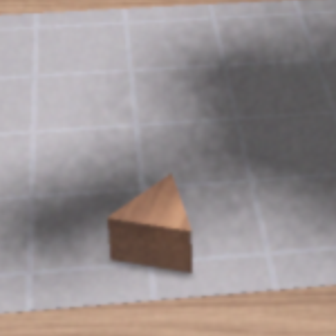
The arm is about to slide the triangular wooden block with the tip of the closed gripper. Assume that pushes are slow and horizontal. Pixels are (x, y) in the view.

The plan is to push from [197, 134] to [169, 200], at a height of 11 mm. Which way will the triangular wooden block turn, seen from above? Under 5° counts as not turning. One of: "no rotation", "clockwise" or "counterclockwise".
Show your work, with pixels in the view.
In the view, it goes mostly down.
The center of mass is at [157, 227].
The push's line passes through the center of mass.
Pushing down, through the center of mass, slides it with almost no turn.
Answer: no rotation
